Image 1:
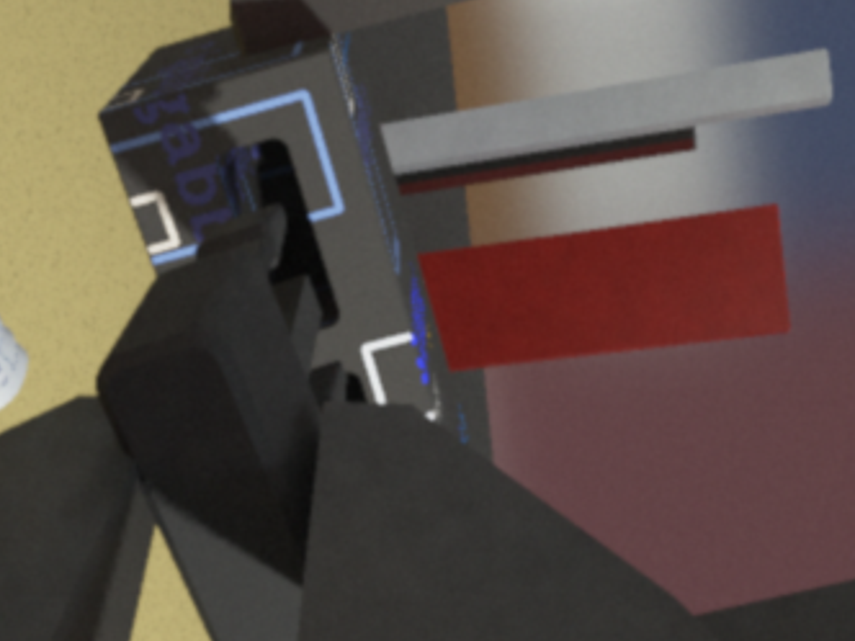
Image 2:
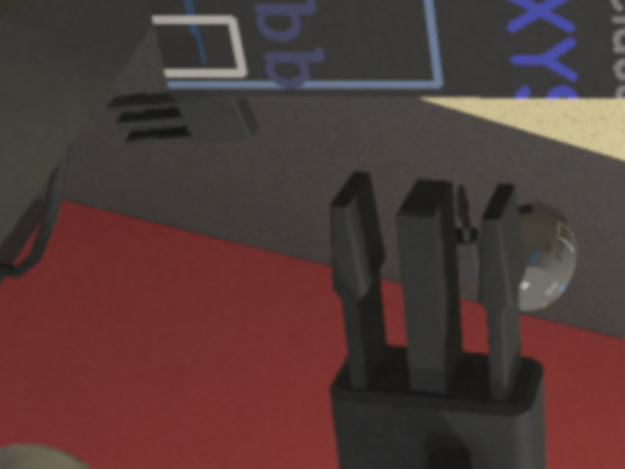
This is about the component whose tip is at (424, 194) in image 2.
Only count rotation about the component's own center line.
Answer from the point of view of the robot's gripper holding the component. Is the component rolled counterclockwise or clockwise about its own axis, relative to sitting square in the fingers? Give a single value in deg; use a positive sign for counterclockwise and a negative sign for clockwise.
+21

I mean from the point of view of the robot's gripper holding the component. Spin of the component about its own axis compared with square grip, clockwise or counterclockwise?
Counterclockwise

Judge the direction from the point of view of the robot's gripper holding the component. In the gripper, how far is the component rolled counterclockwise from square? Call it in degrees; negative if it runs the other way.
+21
